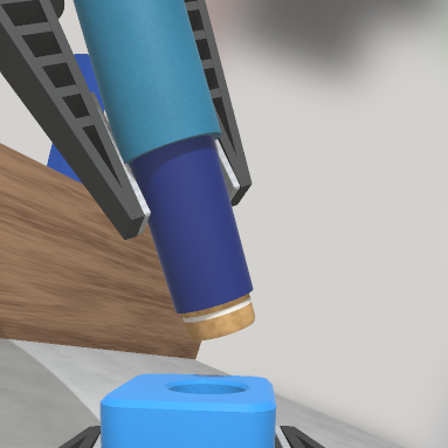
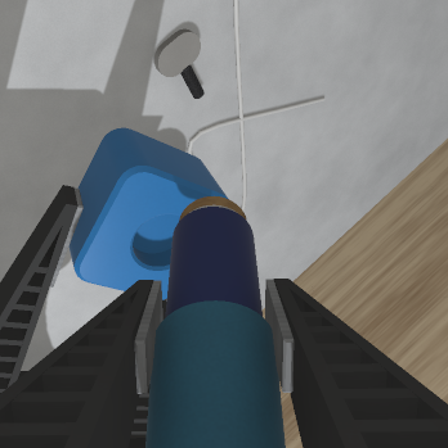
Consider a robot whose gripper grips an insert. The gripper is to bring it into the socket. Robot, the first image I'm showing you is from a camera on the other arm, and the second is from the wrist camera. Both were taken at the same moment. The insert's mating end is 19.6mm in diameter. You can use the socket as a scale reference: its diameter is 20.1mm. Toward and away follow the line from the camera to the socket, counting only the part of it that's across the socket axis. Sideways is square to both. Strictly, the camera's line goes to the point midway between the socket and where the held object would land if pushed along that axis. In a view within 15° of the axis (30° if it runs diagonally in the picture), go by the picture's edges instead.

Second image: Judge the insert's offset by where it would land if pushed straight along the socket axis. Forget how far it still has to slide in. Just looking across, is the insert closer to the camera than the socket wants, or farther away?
closer
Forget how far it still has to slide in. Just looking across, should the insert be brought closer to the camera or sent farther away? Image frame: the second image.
farther away
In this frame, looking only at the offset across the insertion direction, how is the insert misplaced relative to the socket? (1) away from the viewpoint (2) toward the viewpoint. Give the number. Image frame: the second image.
2
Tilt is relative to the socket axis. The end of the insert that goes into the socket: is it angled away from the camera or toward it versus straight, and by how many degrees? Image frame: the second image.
Away from the camera, 8°
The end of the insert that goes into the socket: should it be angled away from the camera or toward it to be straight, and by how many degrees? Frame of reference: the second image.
Toward the camera, 8°
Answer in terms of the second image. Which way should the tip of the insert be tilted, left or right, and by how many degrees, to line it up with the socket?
Left, 17 degrees
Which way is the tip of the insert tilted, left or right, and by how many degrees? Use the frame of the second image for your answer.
Right, 17 degrees
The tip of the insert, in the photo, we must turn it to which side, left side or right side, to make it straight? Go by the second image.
left
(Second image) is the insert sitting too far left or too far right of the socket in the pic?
too far right
